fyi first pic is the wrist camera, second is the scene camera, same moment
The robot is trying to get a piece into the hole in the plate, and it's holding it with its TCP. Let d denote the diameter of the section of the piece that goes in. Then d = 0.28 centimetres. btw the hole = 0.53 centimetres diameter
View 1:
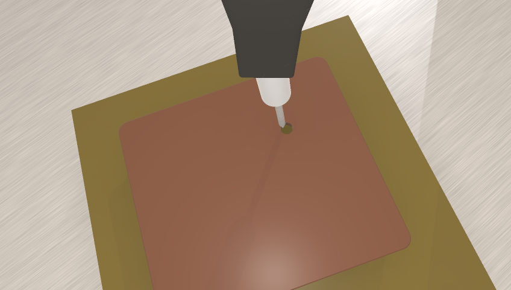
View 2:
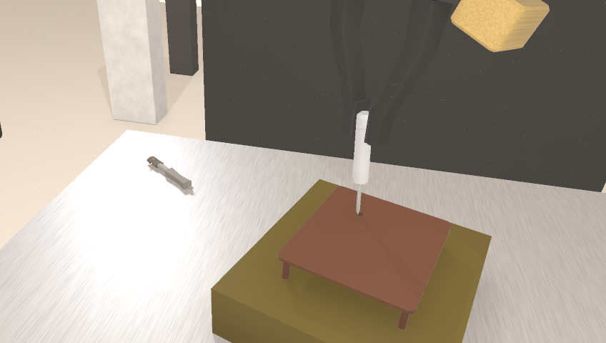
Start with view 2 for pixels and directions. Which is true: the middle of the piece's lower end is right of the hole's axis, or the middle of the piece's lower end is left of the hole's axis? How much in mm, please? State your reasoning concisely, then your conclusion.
Lower end at (357, 214), hole at (359, 214)
Gap along the axis ≈ 0.2 mm
Pushed straight in, it lands at (357, 214)
Its miss has a component of 1.8 px left
Scale that way ≈ 1.4 px/mm
Offset = 1.8 / 1.4 = 1.3 mm
Answer: Left, 1.3 mm
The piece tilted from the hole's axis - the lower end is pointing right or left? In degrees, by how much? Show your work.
Lower end at (357, 214)
50 mm back along its center line: (362, 154)
If it were straight, that would be at (367, 153)
The difference has a component of 5.4 px left
At about 1.52 px/mm, that's 5.4 / 1.52 = 3.6 mm
Its back end leans asin(3.6 / 50) = 4° that way, so its lower end points right
Answer: Right, 4°
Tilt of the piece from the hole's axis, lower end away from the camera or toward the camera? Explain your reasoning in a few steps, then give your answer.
If it were straight, the piece would be seen about 55° from end-on
It's seen about 53° from end-on
Its back end leans 55 - 53 = 2° toward the camera, so its lower end points away from the camera
Answer: Away
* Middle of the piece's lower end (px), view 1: (282, 127)
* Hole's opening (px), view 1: (286, 128)
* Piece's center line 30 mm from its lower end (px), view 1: (275, 92)
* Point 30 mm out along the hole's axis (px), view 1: (287, 96)
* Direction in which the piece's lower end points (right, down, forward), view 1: [0.16, 0.35, 0.92]
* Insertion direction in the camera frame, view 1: [0.08, 0.32, 0.94]
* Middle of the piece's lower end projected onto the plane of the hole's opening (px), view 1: (282, 127)
